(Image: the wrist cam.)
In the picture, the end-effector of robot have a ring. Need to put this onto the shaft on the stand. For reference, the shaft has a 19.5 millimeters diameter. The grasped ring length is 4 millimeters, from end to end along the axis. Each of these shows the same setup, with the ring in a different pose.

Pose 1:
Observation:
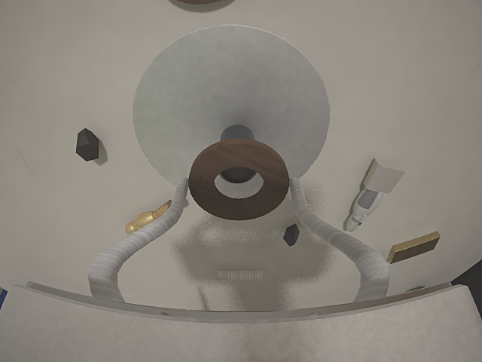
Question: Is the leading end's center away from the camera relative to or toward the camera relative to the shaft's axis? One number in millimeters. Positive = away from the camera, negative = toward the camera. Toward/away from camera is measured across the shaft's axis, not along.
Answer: 1
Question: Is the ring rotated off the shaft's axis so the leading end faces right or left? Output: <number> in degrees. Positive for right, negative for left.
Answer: 0
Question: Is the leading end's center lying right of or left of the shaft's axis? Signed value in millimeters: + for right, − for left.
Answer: 1
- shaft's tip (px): (237, 170)
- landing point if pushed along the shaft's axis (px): (238, 171)
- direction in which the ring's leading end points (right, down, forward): [-0.01, -0.64, 0.77]
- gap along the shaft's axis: 6 mm

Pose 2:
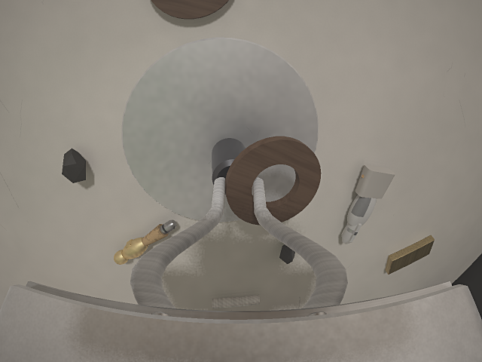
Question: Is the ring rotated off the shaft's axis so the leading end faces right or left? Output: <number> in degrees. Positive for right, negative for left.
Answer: -6
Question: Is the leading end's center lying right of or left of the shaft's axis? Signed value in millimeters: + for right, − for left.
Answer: 17
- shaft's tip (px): (233, 180)
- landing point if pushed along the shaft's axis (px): (271, 177)
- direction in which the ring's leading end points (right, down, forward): [-0.22, -0.52, 0.83]
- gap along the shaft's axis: 4 mm

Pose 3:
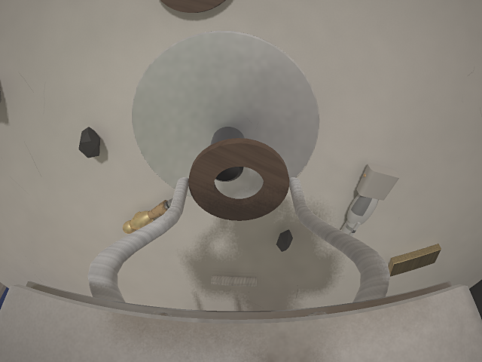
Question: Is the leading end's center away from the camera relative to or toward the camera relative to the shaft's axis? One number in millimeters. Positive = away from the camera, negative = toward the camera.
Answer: -2
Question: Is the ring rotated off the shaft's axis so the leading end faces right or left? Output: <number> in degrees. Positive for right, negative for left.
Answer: -3
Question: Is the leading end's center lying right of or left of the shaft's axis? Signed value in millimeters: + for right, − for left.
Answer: 8
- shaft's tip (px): (223, 168)
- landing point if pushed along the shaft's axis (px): (240, 167)
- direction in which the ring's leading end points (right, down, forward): [-0.01, -0.64, 0.77]
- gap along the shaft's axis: 11 mm

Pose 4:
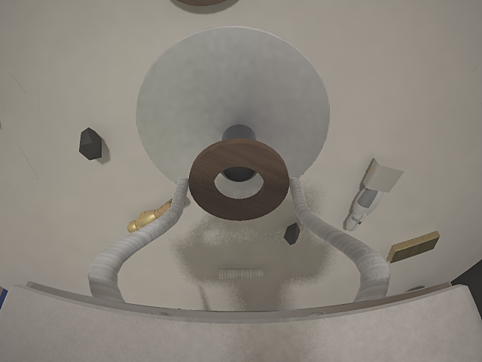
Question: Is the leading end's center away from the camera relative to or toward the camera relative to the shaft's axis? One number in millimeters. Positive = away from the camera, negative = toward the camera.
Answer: 0
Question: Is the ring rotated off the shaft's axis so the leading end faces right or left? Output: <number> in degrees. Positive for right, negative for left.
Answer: 0
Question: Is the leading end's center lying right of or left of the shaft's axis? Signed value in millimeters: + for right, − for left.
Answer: 0
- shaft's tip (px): (238, 169)
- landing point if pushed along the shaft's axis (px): (238, 169)
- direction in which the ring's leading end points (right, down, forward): [-0.01, -0.64, 0.77]
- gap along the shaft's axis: 9 mm

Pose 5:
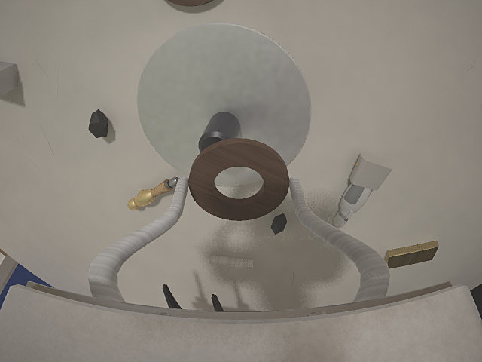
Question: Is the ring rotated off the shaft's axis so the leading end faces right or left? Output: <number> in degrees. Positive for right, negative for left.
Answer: -7
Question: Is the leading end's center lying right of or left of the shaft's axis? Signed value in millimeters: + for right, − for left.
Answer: 16
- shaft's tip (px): (215, 149)
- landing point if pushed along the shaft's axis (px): (244, 153)
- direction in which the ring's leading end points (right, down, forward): [-0.01, -0.64, 0.77]
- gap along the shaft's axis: 23 mm
